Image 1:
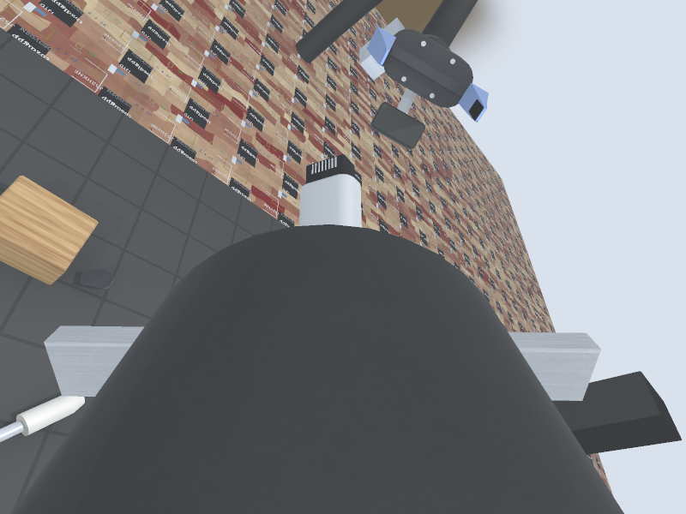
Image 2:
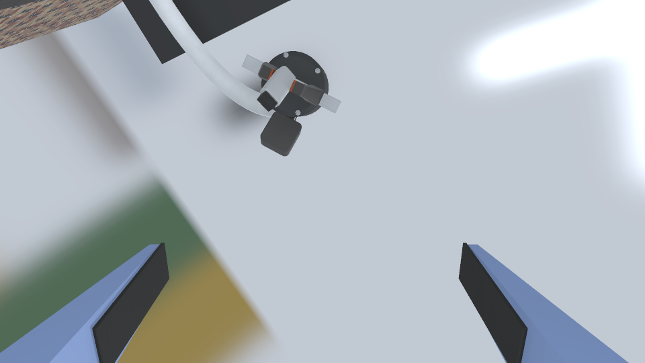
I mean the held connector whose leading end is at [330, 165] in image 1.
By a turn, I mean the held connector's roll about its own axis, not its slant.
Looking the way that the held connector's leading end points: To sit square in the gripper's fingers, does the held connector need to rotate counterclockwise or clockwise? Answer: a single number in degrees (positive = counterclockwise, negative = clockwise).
-30

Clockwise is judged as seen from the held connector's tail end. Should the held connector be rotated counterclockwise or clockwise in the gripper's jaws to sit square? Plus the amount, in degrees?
30 degrees clockwise

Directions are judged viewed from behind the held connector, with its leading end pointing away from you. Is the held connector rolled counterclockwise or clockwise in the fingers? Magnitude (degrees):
30 degrees counterclockwise

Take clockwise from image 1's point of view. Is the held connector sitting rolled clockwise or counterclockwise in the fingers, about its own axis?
counterclockwise
